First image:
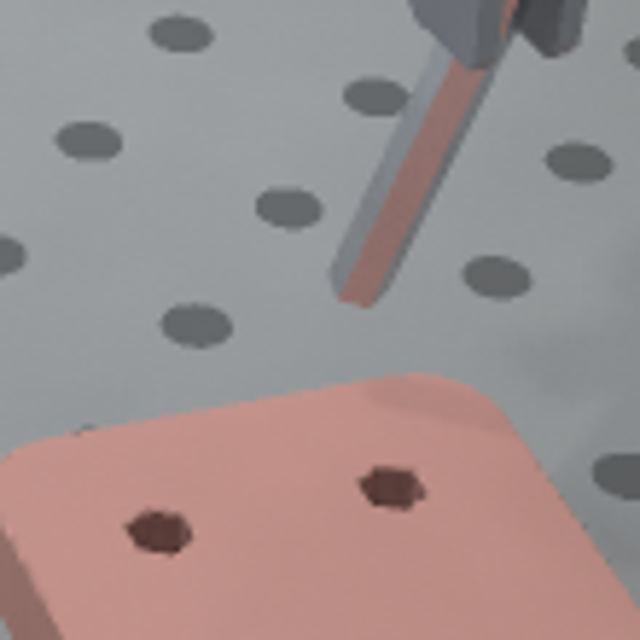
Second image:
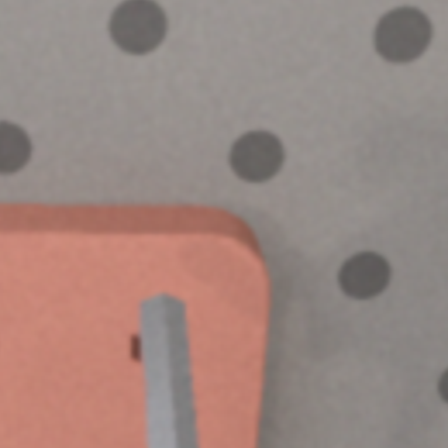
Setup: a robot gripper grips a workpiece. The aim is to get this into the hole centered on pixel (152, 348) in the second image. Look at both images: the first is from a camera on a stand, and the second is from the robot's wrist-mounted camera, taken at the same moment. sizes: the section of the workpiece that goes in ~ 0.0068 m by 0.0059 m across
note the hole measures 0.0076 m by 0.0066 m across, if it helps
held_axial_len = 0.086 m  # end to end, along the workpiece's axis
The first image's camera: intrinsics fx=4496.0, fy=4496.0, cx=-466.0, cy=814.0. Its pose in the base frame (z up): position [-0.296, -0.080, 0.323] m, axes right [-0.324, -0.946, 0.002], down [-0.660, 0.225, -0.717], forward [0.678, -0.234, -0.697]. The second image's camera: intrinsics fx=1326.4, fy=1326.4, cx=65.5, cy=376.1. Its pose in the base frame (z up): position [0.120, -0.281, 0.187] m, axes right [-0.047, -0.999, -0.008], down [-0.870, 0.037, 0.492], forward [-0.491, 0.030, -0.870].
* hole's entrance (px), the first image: (393, 487)
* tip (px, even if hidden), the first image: (356, 284)
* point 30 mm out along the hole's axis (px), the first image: (433, 263)
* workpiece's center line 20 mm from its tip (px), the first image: (409, 175)
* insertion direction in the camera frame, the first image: [0.00, 0.72, 0.70]
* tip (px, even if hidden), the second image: (161, 308)
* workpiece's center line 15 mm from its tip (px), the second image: (168, 392)
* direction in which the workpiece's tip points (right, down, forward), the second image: [-0.01, -0.75, 0.66]
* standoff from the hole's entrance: 16.3 mm
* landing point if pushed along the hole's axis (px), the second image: (155, 257)
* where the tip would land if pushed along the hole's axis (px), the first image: (337, 403)
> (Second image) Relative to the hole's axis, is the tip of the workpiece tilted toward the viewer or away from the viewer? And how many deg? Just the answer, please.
19° toward
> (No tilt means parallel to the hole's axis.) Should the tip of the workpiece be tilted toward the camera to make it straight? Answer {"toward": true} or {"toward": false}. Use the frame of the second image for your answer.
{"toward": false}
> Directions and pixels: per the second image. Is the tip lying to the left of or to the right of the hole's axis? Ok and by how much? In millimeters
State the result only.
1.9 mm right
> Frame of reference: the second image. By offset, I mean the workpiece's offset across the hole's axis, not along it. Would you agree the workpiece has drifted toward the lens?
Yes
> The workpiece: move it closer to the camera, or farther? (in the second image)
Farther
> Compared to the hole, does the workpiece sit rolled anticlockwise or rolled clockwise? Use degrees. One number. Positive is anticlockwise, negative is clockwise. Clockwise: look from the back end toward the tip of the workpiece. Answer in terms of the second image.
0
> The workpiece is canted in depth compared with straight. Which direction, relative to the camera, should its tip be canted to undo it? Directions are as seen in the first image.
Toward the camera
